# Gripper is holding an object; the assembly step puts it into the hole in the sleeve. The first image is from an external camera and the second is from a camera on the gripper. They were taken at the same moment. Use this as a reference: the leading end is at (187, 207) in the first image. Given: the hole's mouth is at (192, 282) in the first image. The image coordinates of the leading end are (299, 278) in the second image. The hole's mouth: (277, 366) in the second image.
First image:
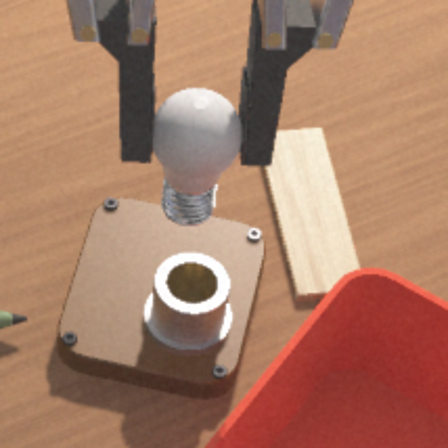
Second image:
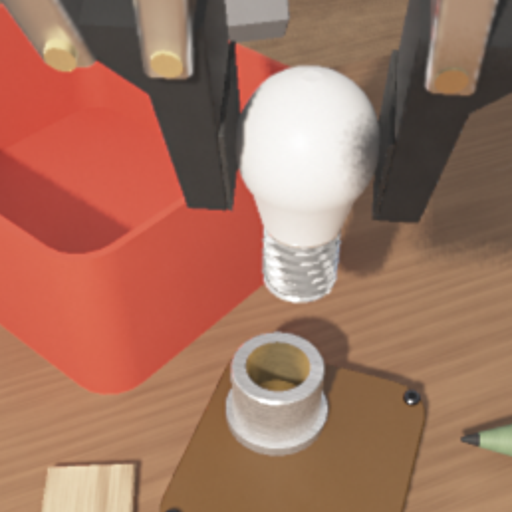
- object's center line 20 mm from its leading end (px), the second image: (303, 208)
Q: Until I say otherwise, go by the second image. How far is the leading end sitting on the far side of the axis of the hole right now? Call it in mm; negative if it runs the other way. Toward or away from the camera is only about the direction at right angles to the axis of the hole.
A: -3
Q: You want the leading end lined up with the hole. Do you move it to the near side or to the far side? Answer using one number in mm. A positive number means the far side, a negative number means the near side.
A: 3
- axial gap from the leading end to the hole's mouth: 35 mm
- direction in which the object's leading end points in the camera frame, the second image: [-0.01, 0.64, 0.77]
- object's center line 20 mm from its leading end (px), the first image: (192, 166)
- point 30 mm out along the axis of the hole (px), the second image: (280, 285)
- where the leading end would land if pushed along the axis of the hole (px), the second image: (293, 376)
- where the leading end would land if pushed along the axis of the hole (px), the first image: (179, 274)
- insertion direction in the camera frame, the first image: [-0.06, 0.57, 0.82]
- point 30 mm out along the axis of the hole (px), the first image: (199, 226)
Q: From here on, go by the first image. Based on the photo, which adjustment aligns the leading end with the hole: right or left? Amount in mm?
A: right, 5 mm
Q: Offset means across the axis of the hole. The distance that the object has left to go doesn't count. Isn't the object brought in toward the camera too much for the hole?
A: No
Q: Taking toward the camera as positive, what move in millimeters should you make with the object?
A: 3 mm
